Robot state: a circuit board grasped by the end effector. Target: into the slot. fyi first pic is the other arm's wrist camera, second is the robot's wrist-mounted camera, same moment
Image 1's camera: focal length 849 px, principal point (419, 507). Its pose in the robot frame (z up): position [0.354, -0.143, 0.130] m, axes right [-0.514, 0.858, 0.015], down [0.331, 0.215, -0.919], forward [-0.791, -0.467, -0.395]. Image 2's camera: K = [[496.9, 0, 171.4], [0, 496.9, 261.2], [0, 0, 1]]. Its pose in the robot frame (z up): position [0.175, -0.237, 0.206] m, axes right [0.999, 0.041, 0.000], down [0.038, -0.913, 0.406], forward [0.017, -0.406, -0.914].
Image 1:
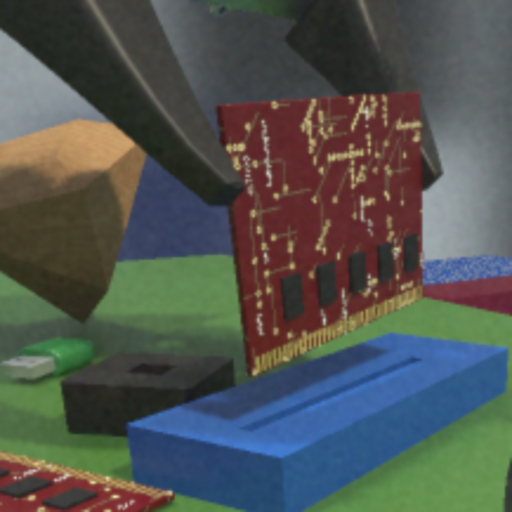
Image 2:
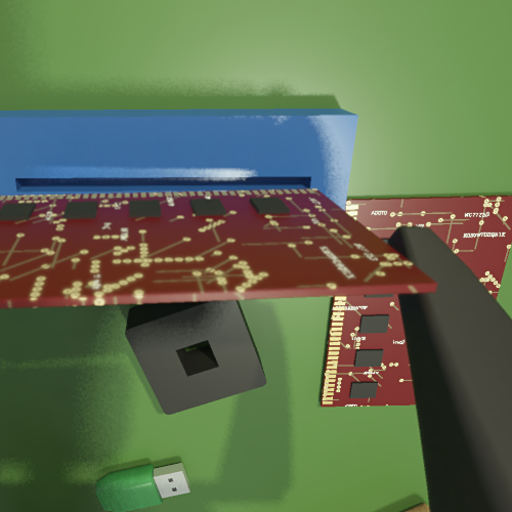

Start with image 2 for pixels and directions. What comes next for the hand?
Tilt the circuit board's rear end 5° left, pivoting on its leading end. Shift the circuit board 1 mm down in the image. Then slide it straight in.
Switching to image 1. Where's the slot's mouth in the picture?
(343, 388)
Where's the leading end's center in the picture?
(347, 331)
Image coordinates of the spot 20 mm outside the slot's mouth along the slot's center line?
(341, 313)
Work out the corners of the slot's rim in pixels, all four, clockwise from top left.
(237, 428), (411, 357), (422, 359), (251, 431)
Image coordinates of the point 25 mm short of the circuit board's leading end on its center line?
(341, 231)
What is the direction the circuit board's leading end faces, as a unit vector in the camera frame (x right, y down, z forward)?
[0.02, 0.89, 0.46]
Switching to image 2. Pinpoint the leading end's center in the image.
(159, 195)
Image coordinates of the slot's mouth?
(163, 184)
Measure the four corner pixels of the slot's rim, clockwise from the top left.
(15, 178), (311, 176), (310, 190), (16, 191)
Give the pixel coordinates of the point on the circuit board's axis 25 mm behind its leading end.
(166, 229)
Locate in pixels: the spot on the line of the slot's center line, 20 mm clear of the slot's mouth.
(162, 205)
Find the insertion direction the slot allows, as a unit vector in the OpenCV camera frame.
[0.00, -0.41, 0.91]
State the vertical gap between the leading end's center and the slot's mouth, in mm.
15
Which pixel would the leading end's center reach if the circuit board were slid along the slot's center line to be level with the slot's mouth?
(161, 179)
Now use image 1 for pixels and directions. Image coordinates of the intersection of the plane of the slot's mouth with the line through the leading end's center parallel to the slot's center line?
(348, 389)
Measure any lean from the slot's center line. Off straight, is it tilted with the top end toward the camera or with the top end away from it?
Top toward
